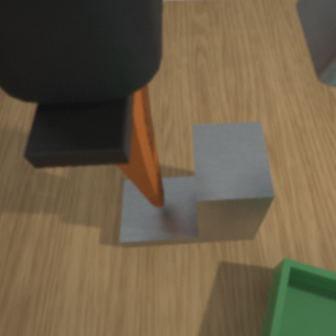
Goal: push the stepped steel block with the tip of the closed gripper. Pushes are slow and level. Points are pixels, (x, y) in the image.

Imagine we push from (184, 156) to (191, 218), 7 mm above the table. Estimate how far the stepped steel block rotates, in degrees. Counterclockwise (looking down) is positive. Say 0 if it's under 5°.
37

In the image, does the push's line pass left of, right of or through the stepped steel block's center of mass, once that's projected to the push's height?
Left of it

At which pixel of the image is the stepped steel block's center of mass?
(212, 194)

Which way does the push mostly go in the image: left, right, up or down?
down
